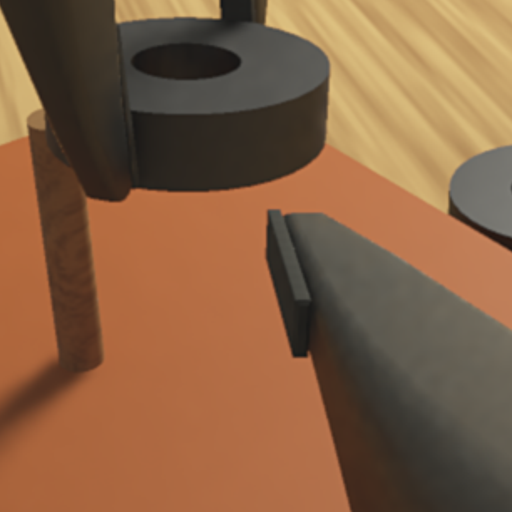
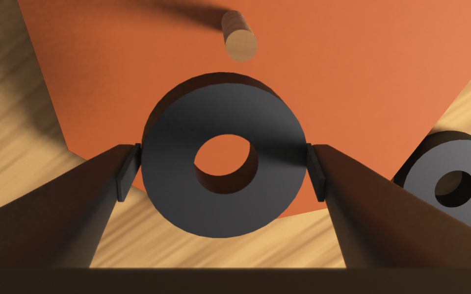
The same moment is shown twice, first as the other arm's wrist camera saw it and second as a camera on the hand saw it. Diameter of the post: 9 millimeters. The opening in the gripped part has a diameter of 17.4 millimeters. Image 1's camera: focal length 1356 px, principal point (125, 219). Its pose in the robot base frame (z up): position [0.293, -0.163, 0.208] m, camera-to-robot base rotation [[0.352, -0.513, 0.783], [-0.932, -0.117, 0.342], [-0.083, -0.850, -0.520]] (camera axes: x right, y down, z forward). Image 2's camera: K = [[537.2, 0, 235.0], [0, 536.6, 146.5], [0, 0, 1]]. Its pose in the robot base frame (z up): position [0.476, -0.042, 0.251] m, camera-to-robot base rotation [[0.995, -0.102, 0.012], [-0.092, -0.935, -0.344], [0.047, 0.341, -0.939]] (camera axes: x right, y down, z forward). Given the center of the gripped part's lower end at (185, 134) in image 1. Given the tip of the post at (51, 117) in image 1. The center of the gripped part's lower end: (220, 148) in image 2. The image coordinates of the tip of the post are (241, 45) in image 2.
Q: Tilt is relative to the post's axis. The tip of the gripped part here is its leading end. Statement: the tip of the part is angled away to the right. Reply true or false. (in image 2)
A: false

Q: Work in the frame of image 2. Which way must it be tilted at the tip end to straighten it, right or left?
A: right

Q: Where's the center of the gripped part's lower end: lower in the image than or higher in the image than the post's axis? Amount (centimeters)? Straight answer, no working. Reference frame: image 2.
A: 2.86 cm lower

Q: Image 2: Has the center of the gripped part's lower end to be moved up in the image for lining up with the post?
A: yes

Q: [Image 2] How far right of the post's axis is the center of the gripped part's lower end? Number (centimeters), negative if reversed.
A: -0.63
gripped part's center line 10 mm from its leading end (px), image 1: (185, 75)
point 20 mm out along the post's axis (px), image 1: (38, 11)
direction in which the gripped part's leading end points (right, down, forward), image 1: [0.01, 0.90, 0.44]
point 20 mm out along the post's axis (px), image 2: (246, 59)
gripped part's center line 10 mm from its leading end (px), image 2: (225, 161)
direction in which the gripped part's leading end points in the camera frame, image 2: [-0.16, -0.36, 0.92]
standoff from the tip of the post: 0.44 cm
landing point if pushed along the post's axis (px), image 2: (219, 143)
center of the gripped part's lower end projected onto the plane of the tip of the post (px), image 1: (187, 158)
